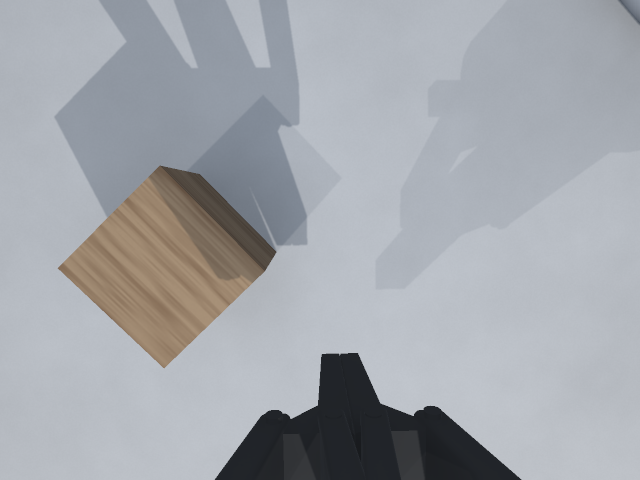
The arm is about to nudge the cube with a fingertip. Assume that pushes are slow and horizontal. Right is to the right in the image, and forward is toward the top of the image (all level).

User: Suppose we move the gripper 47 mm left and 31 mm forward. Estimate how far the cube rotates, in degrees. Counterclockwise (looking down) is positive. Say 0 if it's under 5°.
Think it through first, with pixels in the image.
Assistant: The push goes from [340, 371] to [211, 290].
In the image, it goes mostly left.
The center of mass is at [184, 258]. Projected to the push's height, it's at [168, 266].
The push's line passes through the center of mass.
Pushing left, through the center of mass, slides it with almost no turn.
Answer: 0

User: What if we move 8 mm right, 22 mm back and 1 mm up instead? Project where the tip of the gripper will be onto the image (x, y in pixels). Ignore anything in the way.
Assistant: [360, 427]
